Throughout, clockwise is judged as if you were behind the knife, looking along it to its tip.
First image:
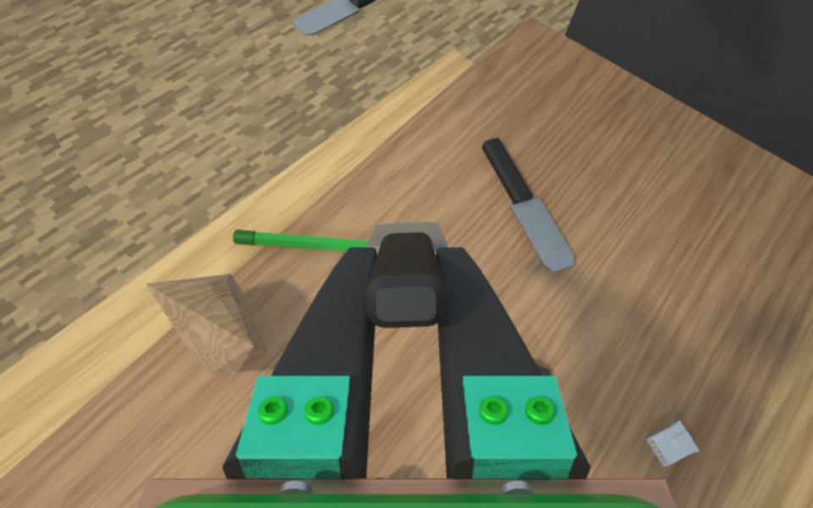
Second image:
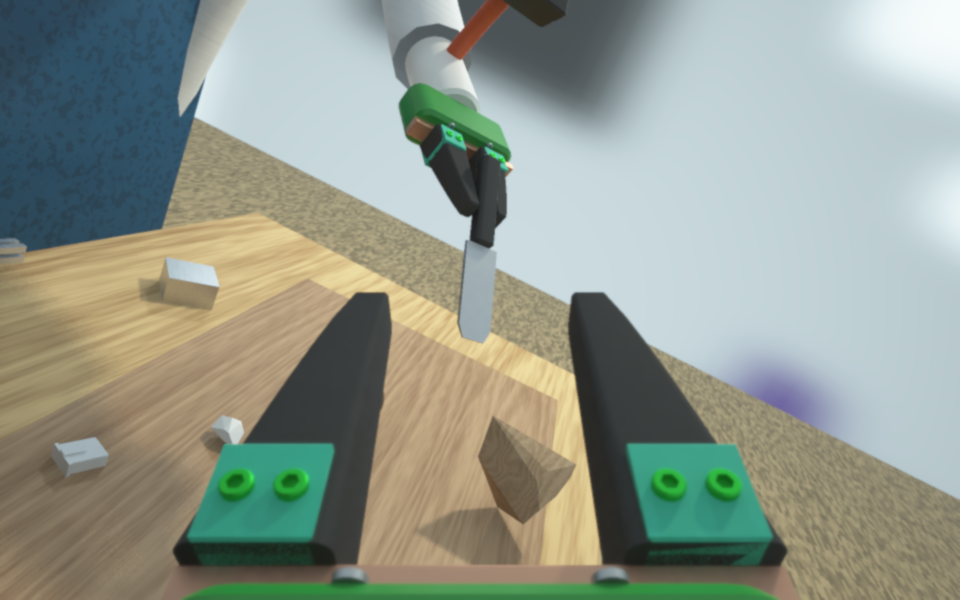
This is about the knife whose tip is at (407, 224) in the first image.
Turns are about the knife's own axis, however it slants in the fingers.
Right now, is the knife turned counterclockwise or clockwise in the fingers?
counterclockwise
